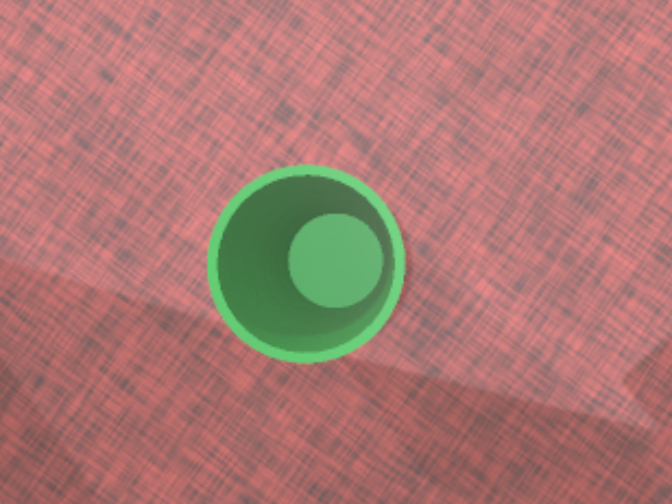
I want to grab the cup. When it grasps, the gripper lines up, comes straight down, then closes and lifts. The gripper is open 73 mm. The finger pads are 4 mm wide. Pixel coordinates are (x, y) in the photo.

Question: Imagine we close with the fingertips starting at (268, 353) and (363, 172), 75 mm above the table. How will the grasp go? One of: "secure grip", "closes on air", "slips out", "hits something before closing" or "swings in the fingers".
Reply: secure grip
